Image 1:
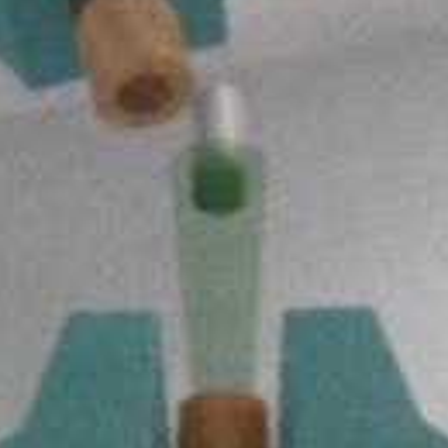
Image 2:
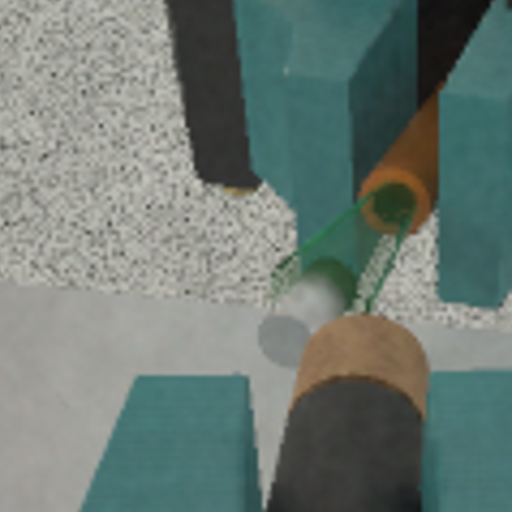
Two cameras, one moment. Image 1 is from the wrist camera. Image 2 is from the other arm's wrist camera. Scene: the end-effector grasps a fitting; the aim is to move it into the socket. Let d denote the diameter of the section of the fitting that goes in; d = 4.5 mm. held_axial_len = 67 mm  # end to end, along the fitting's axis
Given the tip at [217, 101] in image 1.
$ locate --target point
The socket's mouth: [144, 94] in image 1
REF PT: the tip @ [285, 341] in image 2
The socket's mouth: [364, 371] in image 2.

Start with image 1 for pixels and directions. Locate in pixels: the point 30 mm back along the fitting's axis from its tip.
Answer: [223, 431]
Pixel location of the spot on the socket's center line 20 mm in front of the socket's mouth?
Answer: [198, 290]
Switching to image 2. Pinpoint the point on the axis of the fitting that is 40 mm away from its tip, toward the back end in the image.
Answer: [427, 161]
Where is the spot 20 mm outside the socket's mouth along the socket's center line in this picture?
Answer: [381, 251]
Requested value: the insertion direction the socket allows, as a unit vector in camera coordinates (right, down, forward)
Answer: [-0.06, 0.53, -0.85]
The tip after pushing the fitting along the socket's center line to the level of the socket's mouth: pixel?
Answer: [280, 360]
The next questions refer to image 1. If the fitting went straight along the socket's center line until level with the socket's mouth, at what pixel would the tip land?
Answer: [210, 77]
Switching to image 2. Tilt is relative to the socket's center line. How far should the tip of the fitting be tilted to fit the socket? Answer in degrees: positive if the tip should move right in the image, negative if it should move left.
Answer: +13°
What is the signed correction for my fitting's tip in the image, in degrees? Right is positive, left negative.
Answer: 13°
